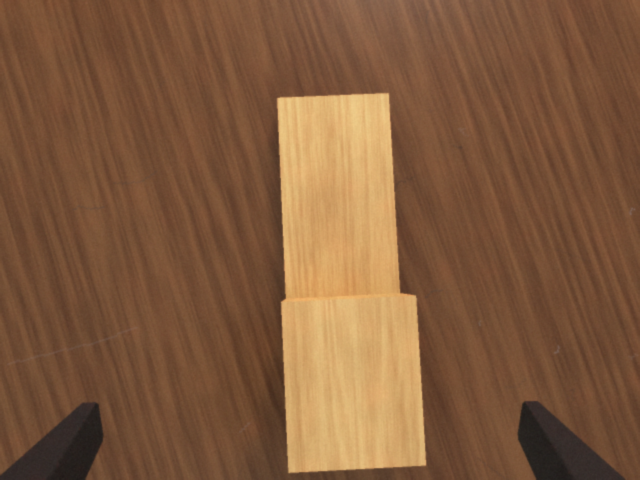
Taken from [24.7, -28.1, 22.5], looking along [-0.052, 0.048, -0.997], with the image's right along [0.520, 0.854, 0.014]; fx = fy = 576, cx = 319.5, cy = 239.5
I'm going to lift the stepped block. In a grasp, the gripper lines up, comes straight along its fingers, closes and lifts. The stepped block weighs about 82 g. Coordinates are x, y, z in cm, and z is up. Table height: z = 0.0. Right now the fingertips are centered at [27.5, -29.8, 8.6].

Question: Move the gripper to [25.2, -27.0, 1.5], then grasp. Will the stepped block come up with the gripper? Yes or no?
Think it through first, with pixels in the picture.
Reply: Open fingertips: [208, 274] and [480, 275]
Their height above the table: 1.5 cm
Way in: clear.
The fingers overlap it by 3.6 cm from their tips.
Width at the pads: 4.2 cm
Once gripped, the pads press on it head-on.
Weight: about 82 g
Center of mass: [345, 318]
The pads can hold that.
Answer: Yes

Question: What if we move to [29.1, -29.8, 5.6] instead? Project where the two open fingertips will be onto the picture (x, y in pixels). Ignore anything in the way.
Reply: [166, 442] and [512, 441]
